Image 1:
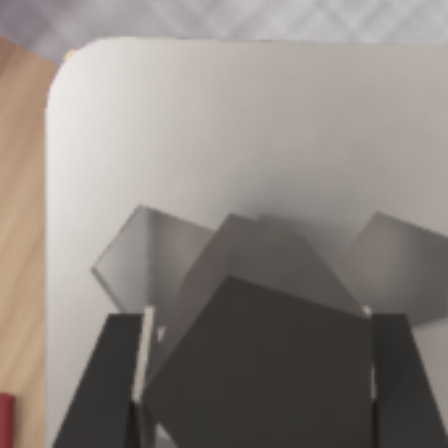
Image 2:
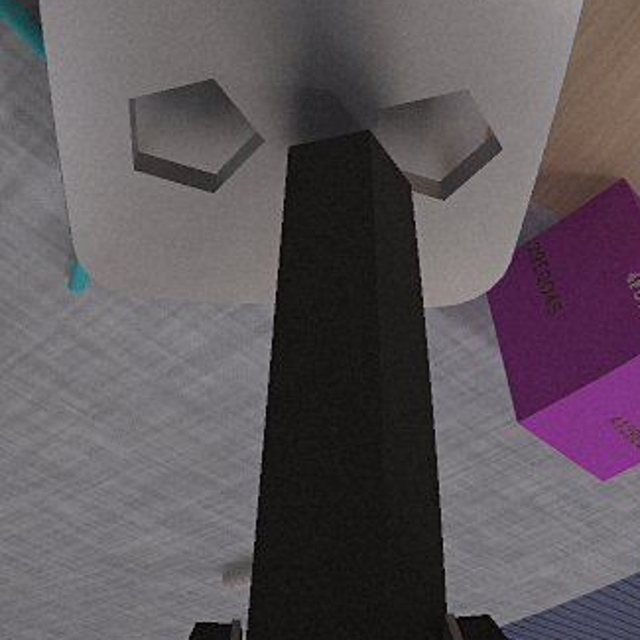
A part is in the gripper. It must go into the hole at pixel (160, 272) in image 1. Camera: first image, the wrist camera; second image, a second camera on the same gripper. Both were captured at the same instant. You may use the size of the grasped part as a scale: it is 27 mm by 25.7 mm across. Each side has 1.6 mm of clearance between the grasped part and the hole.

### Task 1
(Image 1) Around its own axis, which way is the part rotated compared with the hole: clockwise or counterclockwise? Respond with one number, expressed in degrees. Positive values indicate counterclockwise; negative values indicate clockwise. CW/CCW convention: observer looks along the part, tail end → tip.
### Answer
2
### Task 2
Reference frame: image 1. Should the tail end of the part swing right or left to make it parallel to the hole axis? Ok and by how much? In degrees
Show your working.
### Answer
Tip at x=250, y=274
50 mm back along its center line: x=255, y=308
If it were straight, that would be at x=238, y=307
The difference has a component of 16.8 px right
At about 5.83 px/mm, that's 16.8 / 5.83 = 2.9 mm
Its tail end leans asin(2.9 / 50) = 3° that way, so its tip points left
So: 3° left
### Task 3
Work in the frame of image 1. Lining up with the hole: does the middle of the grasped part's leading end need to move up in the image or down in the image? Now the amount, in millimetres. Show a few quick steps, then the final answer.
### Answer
Tip at x=250, y=274, hole at x=160, y=272
Gap along the axis ≈ 11.5 mm
Pushed straight in, it lands at x=252, y=269
Its miss has a component of 3.0 px up in the image
Scale that way ≈ 4.38 px/mm
Offset = 3.0 / 4.38 = 0.7 mm
So: 0.7 mm down
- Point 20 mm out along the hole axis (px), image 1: x=149, y=282
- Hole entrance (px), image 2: x=433, y=146
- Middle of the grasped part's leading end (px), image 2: x=343, y=181
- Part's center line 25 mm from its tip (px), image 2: x=343, y=266
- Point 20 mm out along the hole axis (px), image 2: x=448, y=205
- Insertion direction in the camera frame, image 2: [0.00, -0.58, 0.81]
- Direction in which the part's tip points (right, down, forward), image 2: [0.06, -0.58, 0.81]
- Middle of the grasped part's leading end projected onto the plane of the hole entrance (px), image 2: x=339, y=148
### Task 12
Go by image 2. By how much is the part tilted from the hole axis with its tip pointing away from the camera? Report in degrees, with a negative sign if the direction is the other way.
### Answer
1
